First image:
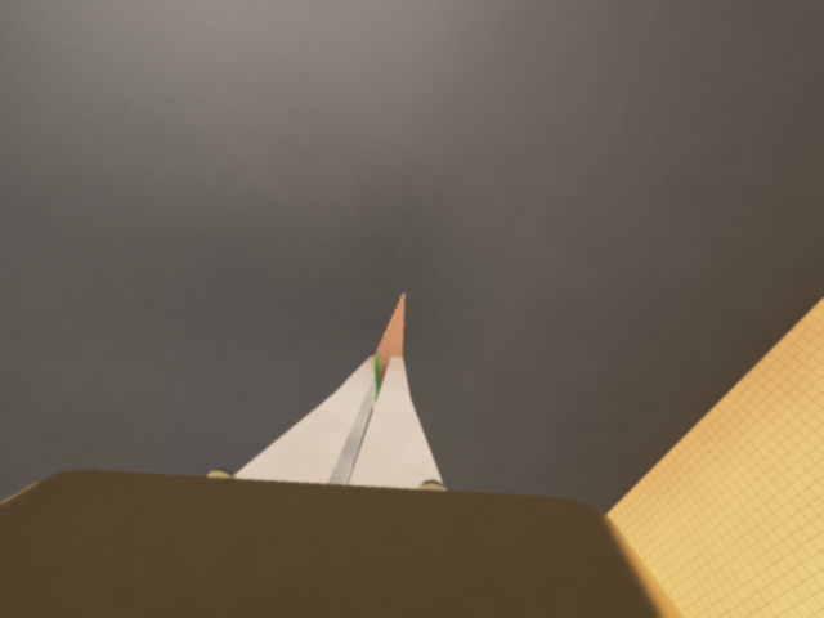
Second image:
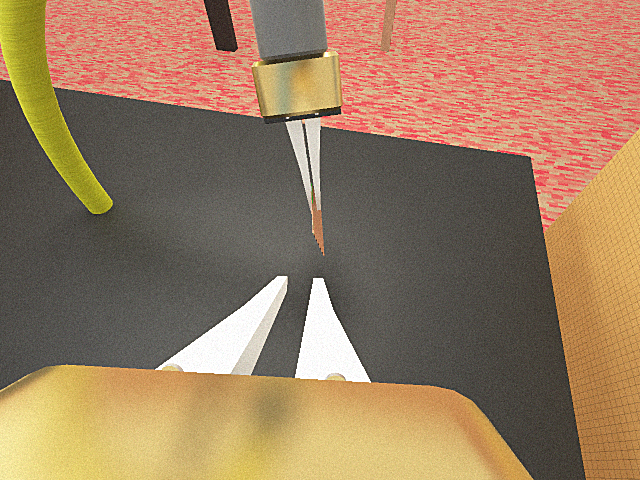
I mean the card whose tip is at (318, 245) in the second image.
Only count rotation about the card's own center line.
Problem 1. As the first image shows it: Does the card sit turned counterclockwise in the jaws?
No

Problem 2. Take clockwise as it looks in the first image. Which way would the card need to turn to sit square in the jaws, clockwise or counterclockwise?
Counterclockwise

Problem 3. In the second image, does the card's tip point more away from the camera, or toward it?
Toward

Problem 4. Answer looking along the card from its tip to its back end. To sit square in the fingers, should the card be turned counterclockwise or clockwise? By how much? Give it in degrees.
Clockwise, 9 degrees

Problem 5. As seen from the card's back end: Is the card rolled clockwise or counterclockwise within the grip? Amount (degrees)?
Clockwise, 9 degrees
